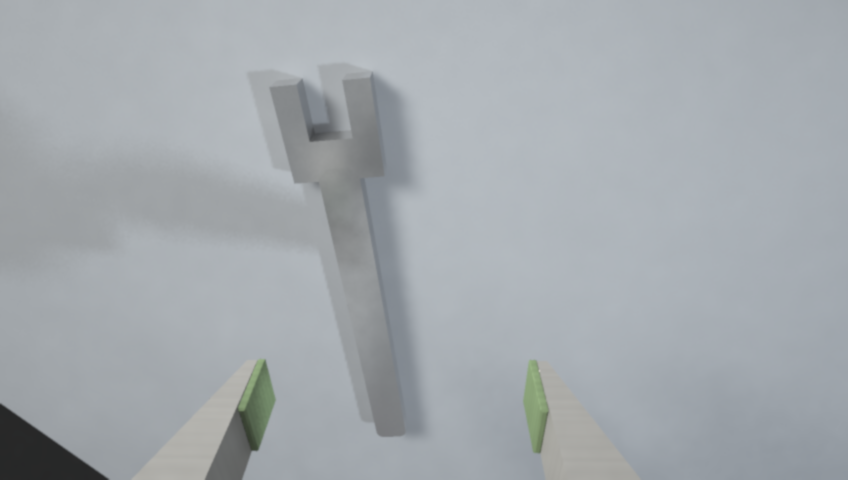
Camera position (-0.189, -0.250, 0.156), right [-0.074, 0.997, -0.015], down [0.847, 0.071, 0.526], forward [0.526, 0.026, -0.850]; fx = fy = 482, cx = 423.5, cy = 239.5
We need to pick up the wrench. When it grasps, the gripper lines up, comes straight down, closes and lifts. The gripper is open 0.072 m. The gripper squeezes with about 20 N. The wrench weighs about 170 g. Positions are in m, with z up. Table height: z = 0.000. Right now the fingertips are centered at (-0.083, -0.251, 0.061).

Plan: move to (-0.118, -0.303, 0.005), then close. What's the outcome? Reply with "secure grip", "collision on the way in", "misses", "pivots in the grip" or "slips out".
collision on the way in
